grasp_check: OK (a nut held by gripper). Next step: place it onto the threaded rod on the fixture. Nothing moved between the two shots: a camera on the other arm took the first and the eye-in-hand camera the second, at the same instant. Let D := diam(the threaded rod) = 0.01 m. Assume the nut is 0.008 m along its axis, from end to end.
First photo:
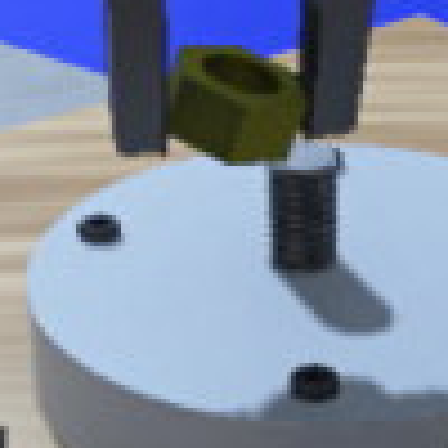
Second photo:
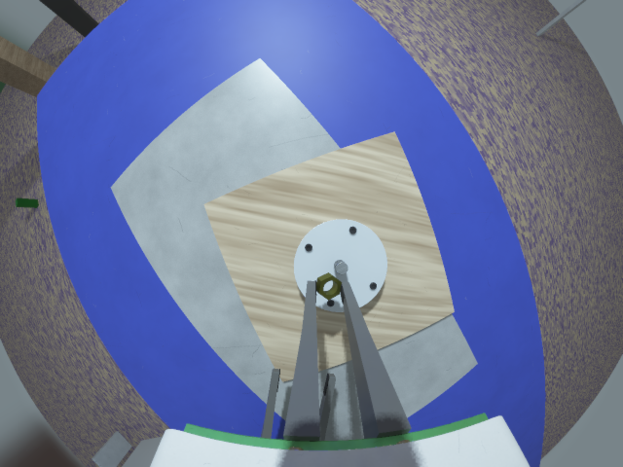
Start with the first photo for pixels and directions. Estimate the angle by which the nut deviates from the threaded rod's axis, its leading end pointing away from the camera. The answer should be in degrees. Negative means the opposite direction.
+1.6
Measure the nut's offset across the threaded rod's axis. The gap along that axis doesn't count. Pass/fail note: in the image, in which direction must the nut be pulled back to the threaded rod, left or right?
Right
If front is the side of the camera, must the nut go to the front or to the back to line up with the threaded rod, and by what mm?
To the back, 13 mm.
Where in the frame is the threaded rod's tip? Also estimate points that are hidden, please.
(300, 155)
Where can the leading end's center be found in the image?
(222, 133)
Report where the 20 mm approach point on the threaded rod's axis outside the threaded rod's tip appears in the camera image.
(299, 15)
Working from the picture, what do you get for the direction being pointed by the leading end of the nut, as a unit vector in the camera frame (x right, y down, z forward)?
[-0.26, 0.88, 0.40]
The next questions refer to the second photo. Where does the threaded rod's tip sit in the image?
(342, 268)
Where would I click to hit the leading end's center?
(326, 284)
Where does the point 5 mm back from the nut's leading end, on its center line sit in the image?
(328, 286)
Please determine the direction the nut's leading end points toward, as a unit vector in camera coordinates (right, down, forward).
[-0.31, -0.13, 0.94]
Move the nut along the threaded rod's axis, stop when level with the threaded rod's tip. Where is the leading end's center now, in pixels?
(325, 281)
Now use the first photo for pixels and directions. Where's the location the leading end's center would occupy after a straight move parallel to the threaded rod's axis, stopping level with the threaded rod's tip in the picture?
(224, 197)
